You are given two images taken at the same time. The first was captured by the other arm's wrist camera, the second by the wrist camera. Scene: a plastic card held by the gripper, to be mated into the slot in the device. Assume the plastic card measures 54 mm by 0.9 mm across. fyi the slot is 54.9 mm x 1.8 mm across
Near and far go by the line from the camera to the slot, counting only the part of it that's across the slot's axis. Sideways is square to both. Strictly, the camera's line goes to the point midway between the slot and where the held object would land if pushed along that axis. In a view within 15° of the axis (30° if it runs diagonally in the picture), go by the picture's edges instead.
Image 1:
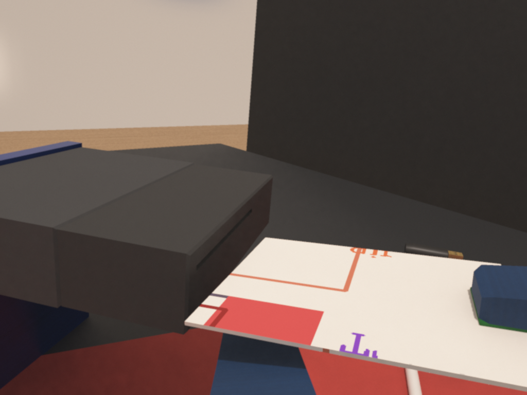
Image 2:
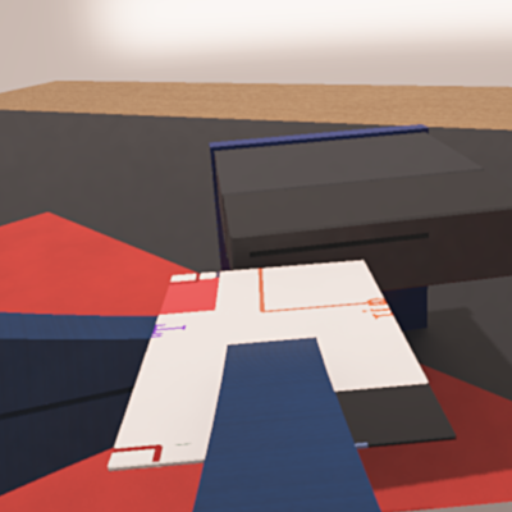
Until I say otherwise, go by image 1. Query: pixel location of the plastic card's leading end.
(233, 272)
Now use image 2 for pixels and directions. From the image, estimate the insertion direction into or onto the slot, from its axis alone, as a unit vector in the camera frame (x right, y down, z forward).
[-0.14, -0.27, 0.95]
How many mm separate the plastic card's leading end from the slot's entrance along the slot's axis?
8.9 mm
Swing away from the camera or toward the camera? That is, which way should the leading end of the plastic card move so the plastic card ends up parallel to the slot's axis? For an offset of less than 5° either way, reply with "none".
toward
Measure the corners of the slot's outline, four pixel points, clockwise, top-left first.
(251, 251), (427, 232), (427, 238), (251, 257)
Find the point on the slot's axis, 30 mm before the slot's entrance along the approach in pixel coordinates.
(366, 289)
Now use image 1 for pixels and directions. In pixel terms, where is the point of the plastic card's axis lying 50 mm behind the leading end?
(428, 300)
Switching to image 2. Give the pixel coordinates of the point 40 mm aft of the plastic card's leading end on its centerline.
(273, 328)
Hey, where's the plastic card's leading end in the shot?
(268, 269)
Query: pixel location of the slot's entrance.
(340, 244)
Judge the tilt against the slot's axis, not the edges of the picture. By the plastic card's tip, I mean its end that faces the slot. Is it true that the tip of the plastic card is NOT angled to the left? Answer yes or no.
yes
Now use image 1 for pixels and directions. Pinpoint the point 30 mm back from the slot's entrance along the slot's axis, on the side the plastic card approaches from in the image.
(320, 249)
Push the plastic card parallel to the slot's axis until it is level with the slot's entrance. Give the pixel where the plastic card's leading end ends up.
(202, 266)
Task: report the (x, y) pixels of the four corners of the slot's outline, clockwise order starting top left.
(251, 208), (251, 212), (197, 270), (197, 264)
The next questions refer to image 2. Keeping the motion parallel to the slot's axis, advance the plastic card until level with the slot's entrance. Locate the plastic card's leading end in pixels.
(265, 257)
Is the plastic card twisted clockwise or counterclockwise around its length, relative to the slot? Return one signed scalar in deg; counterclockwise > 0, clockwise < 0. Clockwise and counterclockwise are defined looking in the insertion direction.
0
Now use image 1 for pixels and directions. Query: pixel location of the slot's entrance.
(229, 233)
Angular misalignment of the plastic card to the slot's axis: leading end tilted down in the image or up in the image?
down
